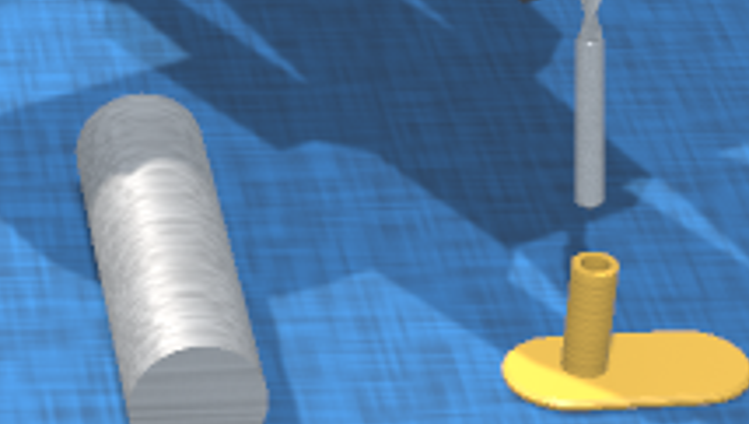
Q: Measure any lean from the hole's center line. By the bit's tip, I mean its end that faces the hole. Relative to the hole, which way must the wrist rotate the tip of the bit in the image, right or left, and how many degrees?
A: Left, 6 degrees
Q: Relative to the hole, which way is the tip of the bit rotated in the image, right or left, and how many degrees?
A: Right, 6 degrees
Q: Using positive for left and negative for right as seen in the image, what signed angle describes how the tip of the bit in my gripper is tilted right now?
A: -6°
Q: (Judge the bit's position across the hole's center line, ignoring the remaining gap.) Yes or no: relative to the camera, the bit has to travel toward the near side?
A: Yes
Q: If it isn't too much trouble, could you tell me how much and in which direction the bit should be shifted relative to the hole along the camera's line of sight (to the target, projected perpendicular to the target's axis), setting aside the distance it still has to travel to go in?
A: 3.3 mm toward the camera
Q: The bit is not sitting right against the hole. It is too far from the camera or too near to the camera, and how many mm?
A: Too far from the camera, by 3.3 mm.
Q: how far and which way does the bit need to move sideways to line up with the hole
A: 1.9 mm right
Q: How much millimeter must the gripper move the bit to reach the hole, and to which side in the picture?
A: 1.9 mm to the right
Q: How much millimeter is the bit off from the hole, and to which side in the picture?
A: 1.9 mm to the left
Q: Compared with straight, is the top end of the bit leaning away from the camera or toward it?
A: Away
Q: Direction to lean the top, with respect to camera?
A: Toward the camera.
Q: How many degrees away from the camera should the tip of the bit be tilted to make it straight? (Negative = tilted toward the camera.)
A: 6°
